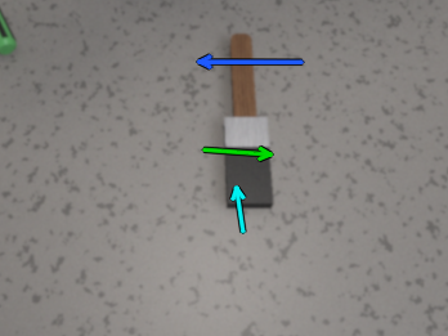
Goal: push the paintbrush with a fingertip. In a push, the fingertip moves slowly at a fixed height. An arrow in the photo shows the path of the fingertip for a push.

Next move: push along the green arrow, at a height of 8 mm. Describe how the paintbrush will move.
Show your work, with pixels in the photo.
The push goes from (204, 149) to (270, 154).
In the photo, it goes mostly right.
The center of mass is at (245, 124).
The push's line passes below the center of mass.
Pushing right, below the center of mass, turns it counterclockwise.
Answer: It slides, and turns counterclockwise by about 30° (seen from above).
